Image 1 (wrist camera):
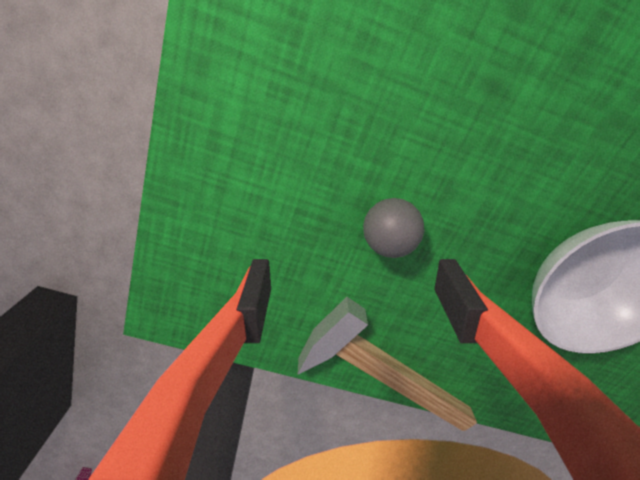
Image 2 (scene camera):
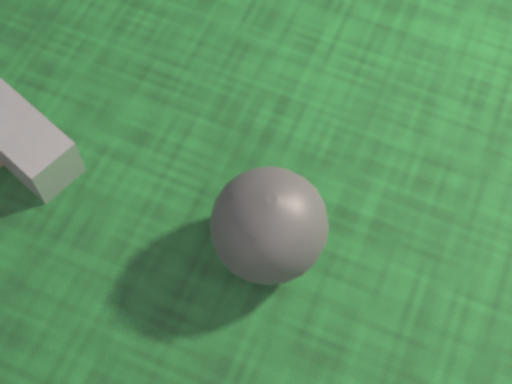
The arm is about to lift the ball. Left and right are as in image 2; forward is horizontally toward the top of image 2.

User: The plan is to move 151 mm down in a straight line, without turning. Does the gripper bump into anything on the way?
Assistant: No
